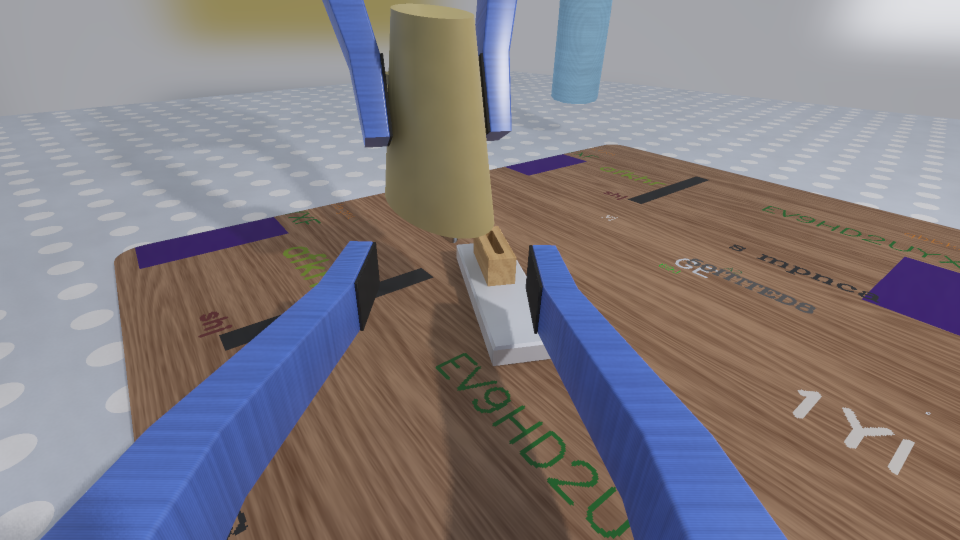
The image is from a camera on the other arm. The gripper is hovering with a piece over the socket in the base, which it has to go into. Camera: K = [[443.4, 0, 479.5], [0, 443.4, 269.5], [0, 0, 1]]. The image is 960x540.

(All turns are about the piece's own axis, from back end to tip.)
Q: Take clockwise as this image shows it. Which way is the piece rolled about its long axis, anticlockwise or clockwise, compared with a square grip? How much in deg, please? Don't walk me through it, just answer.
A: 24.4° anticlockwise
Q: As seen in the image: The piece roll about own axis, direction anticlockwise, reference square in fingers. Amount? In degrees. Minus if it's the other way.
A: 24.4
